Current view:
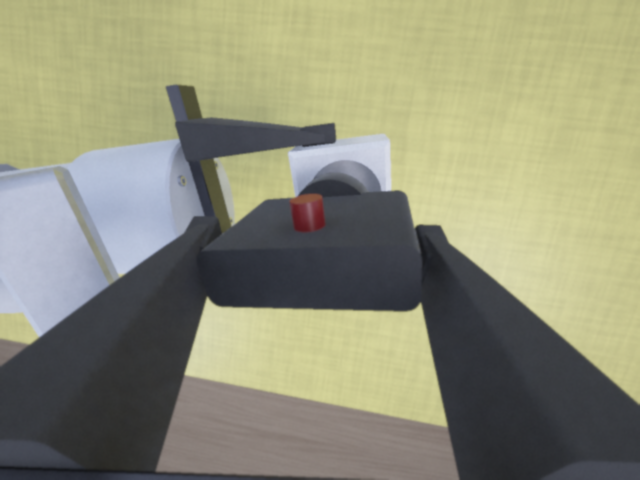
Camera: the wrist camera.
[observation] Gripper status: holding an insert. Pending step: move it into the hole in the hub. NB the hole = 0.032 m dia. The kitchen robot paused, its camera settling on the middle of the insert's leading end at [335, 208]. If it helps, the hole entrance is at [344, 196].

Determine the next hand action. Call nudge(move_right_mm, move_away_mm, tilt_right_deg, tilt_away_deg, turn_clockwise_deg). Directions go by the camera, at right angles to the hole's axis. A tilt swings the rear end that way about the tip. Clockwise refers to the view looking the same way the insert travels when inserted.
nudge(3.2, -3.7, 6, 0, 0)
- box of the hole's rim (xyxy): [308, 159, 381, 230]
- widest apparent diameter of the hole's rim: 73 px
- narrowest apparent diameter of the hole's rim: 70 px
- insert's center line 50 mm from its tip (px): [309, 264]
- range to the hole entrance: 13.3 cm
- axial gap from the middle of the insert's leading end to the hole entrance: 5.6 mm
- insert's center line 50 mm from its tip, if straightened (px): [326, 266]
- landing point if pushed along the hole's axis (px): [336, 204]
